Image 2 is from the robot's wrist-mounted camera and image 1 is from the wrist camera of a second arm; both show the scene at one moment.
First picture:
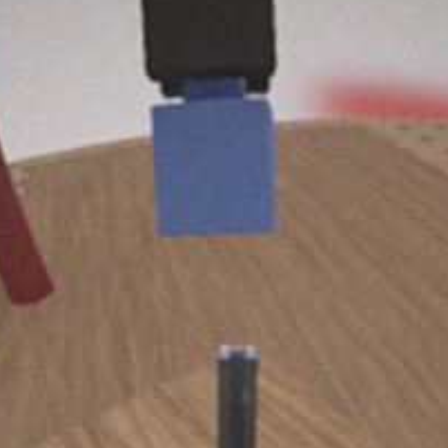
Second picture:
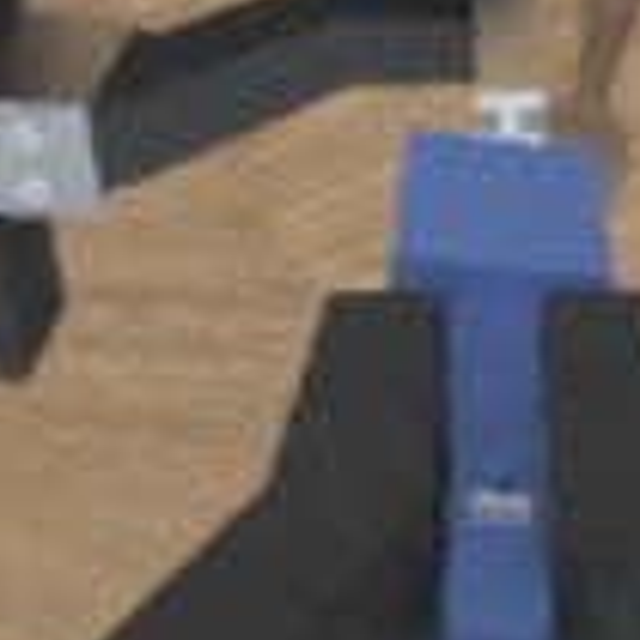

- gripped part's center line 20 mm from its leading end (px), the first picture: [215, 105]

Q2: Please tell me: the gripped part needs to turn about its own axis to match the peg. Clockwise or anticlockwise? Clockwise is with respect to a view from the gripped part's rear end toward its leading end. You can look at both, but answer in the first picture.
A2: anticlockwise
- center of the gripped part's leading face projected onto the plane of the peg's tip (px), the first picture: [221, 352]
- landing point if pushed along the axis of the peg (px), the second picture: [487, 102]

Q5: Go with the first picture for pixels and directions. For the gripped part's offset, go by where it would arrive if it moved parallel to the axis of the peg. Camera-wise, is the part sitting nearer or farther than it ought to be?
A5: nearer
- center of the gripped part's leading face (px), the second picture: [490, 218]
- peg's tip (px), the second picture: [513, 125]
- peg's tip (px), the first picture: [237, 348]
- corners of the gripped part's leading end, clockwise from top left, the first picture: [155, 237], [180, 229], [277, 226], [271, 233]

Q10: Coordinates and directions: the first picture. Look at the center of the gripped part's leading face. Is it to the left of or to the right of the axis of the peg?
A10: left

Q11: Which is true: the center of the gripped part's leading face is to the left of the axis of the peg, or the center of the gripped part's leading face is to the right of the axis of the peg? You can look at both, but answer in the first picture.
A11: left

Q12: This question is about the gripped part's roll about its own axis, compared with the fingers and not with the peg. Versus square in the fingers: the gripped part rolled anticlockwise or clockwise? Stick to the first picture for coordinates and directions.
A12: clockwise
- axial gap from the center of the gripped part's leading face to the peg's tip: 19.9 mm
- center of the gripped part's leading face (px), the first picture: [221, 230]

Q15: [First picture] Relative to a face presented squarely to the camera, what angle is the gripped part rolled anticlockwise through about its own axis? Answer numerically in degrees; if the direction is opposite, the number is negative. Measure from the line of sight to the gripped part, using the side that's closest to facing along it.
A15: -8.5
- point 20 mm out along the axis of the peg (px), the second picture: [520, 243]
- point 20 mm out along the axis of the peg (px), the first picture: [238, 229]

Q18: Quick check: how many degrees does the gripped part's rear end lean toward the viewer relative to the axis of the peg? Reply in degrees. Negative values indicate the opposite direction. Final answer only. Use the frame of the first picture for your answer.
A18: 1.1

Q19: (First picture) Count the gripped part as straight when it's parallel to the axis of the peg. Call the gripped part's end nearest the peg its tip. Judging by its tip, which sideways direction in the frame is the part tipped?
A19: Right

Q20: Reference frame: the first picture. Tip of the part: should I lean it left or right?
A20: Left.
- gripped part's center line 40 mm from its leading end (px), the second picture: [489, 545]
